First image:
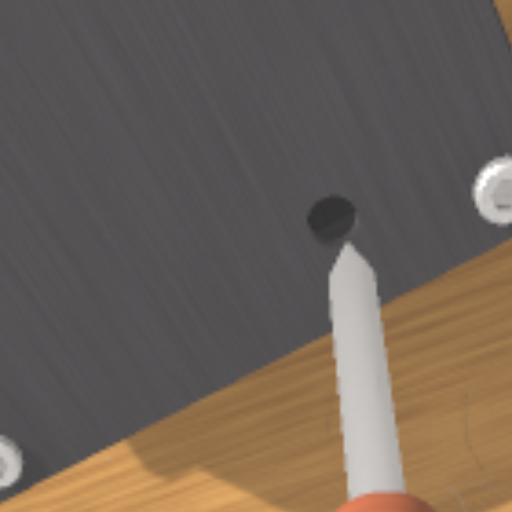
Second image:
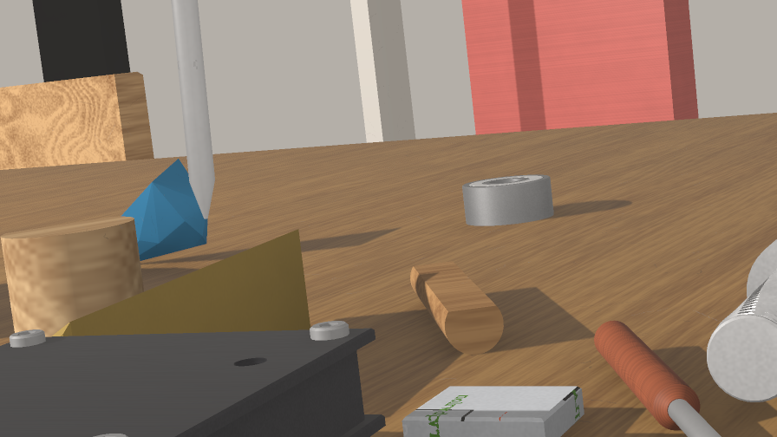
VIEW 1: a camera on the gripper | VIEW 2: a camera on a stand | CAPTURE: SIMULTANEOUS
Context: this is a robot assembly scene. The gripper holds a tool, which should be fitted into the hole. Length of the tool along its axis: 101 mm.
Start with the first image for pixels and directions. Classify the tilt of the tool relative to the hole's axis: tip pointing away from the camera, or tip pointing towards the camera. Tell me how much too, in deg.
towards, 5°
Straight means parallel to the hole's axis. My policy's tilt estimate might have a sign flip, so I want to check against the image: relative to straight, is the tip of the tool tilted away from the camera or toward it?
The tip is tilted toward the camera.
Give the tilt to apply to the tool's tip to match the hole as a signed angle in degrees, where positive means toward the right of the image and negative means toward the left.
-2°
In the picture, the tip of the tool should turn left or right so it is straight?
left
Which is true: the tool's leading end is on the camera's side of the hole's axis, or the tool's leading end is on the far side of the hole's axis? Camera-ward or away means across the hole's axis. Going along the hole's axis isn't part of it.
camera's side
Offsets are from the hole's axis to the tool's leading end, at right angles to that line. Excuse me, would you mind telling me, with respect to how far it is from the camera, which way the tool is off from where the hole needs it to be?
Too near the camera
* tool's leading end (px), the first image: (347, 245)
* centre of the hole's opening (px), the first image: (332, 221)
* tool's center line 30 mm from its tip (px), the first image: (371, 451)
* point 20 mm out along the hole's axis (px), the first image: (347, 309)
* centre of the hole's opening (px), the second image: (250, 361)
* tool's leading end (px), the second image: (205, 218)
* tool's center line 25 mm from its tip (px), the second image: (190, 57)
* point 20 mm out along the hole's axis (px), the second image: (234, 233)
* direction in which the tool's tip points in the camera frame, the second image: [0.07, 0.98, 0.20]
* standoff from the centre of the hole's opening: 22.3 mm
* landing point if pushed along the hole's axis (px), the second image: (224, 358)
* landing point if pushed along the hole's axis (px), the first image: (329, 152)
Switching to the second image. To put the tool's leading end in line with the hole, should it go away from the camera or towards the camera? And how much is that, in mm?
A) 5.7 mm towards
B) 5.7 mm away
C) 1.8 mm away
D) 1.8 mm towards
A
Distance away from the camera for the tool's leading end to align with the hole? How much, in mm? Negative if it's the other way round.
-5.7
